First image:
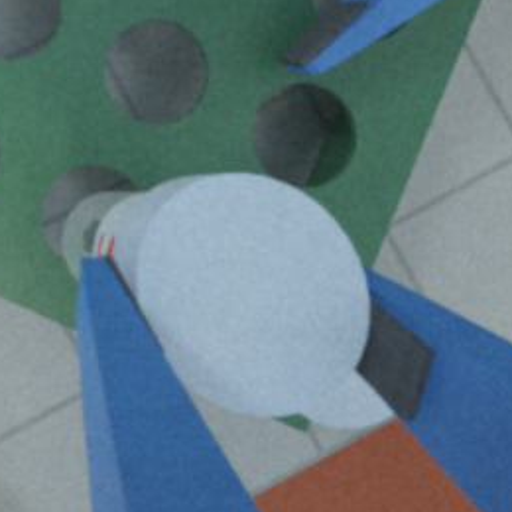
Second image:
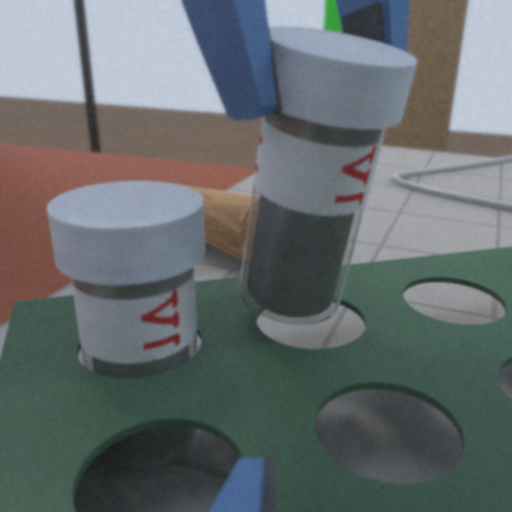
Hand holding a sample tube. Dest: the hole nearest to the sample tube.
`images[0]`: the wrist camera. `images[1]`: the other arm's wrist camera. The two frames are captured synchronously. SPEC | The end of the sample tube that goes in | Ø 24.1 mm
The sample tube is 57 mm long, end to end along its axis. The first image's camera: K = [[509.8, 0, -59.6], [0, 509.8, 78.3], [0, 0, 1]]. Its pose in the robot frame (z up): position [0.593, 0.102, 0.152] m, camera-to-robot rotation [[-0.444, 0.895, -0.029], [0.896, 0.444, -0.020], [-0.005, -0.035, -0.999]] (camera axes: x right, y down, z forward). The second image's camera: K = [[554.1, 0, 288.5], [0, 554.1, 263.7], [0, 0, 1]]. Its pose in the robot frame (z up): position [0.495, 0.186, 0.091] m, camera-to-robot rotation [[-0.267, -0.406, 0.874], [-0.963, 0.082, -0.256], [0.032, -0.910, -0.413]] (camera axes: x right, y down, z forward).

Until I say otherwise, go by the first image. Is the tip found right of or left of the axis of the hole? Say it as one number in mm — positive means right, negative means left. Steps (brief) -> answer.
Tip at [112, 243], hole at [94, 217]
Gap along the axis ≈ 4.9 mm
Pushed straight in, it lands at [106, 238]
Its miss has a component of 11.7 px right
Scale that way ≈ 4.09 px/mm
Offset = 11.7 / 4.09 = 2.9 mm
So: 2.9
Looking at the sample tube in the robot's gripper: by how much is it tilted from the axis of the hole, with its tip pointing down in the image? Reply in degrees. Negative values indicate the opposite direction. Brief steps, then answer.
Tip at [112, 243]
50 mm back along its center line: [223, 279]
If it were straight, that would be at [233, 349]
The difference has a component of 66.4 px up in the image
At about 7.33 px/mm, that's 66.4 / 7.33 = 9.1 mm
Its back end leans asin(9.1 / 50) = 10° that way, so its tip points down in the image
So: 10
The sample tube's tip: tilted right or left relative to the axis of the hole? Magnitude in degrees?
Right, 1 degree
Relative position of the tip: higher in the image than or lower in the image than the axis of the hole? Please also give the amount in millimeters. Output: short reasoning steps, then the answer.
Tip at [112, 243], hole at [94, 217]
Gap along the axis ≈ 4.9 mm
Pushed straight in, it lands at [106, 238]
Its miss has a component of 20.2 px down in the image
Scale that way ≈ 4.12 px/mm
Offset = 20.2 / 4.12 = 4.9 mm
So: Lower, 4.9 mm
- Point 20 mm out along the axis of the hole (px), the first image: [122, 240]
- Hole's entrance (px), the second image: [311, 318]
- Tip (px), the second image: [289, 296]
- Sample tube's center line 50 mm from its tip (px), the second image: [332, 82]
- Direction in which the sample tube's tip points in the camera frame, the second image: [-0.16, 0.84, 0.52]
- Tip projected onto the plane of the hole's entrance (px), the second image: [288, 314]
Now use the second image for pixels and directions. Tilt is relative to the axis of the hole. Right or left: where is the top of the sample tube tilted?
right
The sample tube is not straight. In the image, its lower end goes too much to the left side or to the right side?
left
